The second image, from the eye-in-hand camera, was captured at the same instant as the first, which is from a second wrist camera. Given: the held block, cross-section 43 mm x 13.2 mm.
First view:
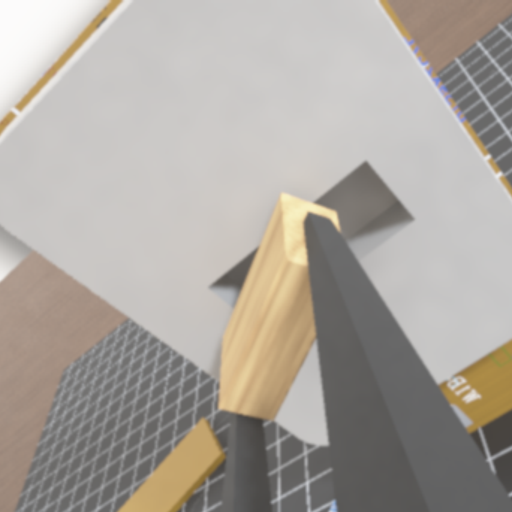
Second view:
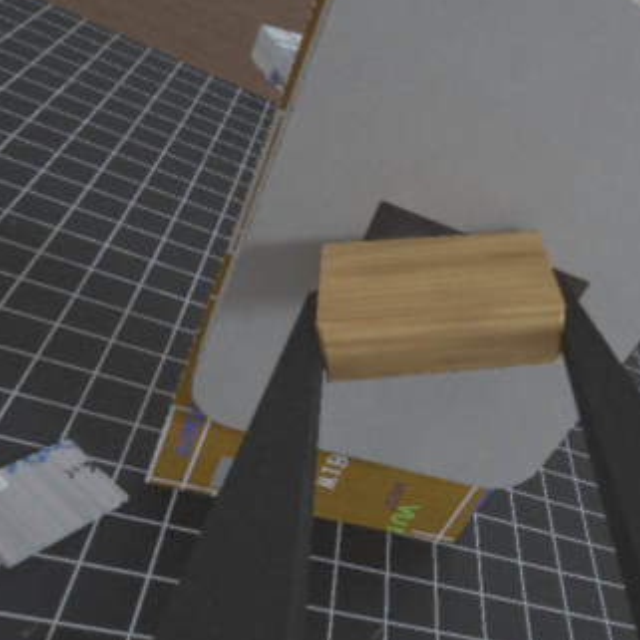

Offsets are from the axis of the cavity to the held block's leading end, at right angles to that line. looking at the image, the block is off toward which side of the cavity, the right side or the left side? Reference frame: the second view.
the left side

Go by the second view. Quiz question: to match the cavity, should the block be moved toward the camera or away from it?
Away from it

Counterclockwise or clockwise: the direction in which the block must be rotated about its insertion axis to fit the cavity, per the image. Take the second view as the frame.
clockwise
